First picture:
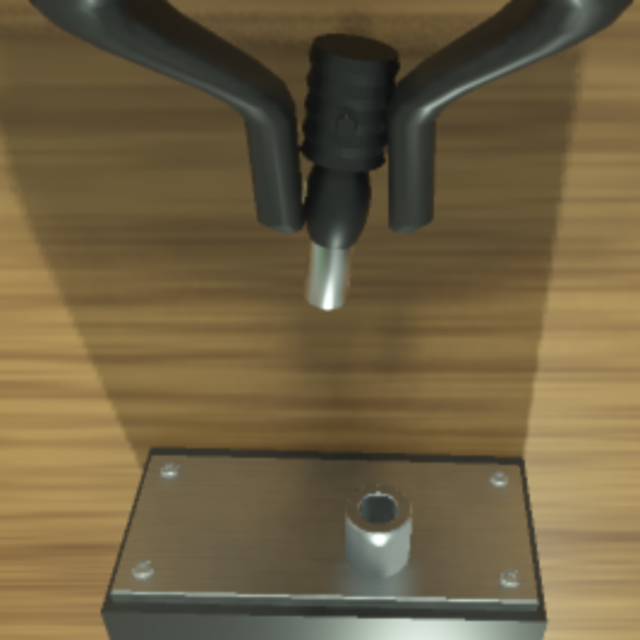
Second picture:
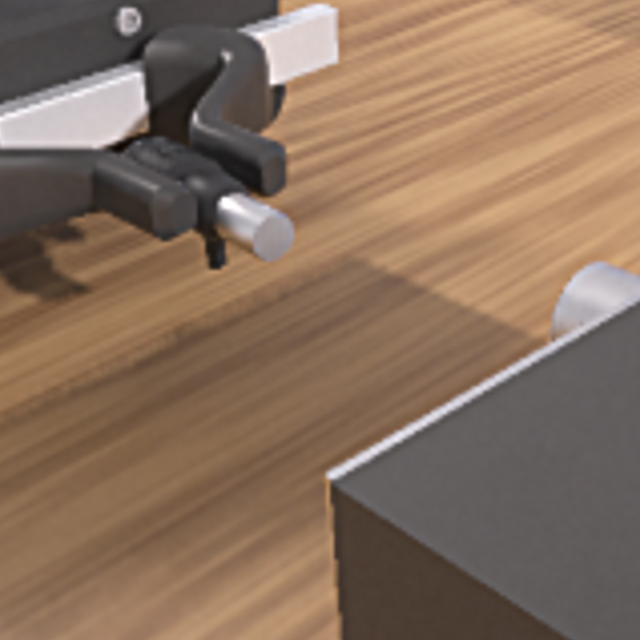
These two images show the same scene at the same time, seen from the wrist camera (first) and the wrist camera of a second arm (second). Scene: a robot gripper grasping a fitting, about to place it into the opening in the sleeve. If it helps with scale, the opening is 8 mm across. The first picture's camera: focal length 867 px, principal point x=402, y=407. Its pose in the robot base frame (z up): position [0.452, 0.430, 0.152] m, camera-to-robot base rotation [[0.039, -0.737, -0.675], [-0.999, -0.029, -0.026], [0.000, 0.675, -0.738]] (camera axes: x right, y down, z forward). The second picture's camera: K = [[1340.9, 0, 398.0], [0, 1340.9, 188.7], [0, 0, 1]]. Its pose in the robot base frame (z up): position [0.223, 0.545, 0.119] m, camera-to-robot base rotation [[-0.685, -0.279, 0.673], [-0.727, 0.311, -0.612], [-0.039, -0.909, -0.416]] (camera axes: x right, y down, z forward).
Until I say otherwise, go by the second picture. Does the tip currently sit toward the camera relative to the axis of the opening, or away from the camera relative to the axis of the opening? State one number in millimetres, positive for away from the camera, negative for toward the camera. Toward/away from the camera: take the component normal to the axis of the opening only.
-6

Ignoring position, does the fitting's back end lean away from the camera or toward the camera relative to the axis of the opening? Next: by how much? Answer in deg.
8° away

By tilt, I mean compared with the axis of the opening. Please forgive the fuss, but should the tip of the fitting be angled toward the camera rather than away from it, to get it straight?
No

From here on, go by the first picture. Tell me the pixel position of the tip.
x=325, y=297

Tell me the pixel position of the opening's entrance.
x=378, y=508

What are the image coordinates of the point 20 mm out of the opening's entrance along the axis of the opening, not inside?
x=380, y=439

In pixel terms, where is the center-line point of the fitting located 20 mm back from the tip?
x=338, y=187

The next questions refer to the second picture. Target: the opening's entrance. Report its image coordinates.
x=584, y=313

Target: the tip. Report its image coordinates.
x=273, y=238

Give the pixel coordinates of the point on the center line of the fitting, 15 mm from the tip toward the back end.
x=224, y=210

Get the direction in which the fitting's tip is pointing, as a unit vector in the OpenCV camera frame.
[0.59, 0.26, -0.77]

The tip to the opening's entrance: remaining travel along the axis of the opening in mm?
51 mm

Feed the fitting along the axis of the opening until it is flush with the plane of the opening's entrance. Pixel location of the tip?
x=531, y=363

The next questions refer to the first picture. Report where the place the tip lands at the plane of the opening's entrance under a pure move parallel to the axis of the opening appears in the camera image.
x=330, y=497

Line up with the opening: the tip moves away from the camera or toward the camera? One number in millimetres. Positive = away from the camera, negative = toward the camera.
-3

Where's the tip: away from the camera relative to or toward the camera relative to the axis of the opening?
Away

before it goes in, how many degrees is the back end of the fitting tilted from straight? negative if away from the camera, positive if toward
-3°

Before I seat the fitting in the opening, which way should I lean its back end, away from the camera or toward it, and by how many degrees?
Toward the camera, by 3 degrees.

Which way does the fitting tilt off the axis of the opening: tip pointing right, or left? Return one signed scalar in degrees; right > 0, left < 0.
-7
